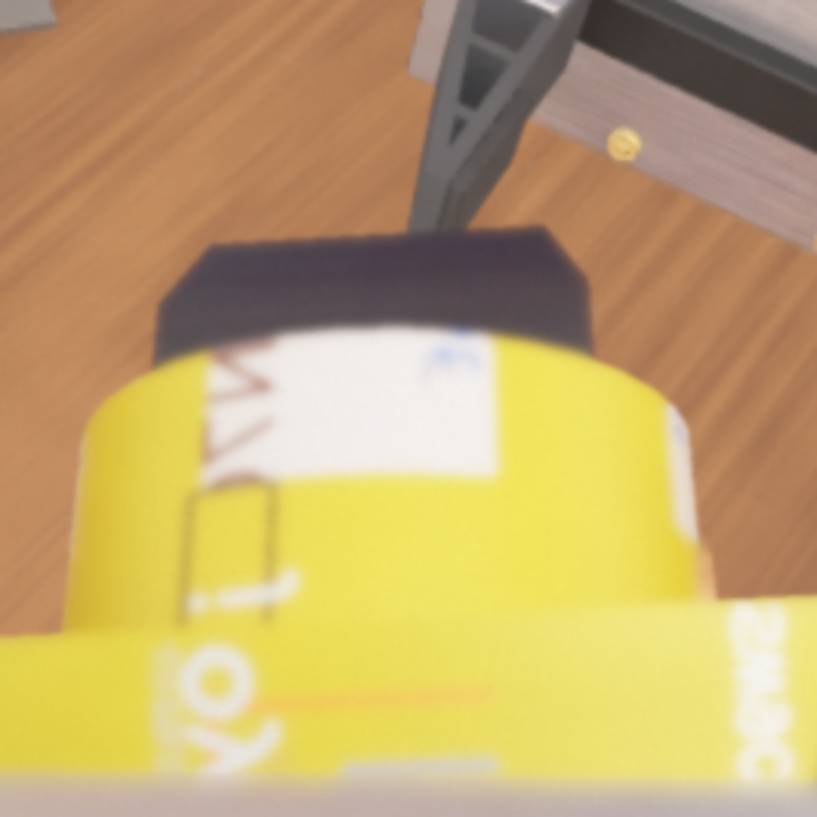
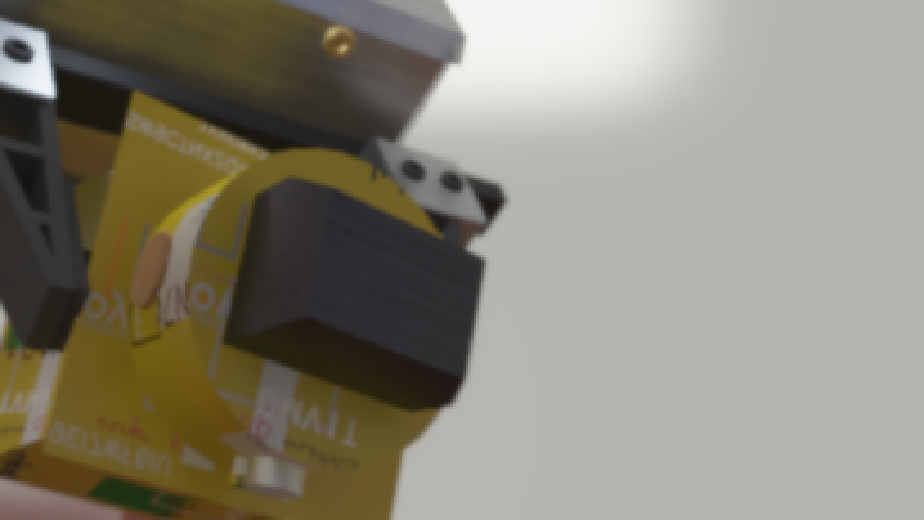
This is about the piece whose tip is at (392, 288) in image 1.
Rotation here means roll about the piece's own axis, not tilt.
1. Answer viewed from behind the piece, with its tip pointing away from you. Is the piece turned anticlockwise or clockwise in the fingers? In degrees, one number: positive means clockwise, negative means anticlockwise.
-8

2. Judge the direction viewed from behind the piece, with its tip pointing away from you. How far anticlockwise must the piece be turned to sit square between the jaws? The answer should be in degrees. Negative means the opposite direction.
-8
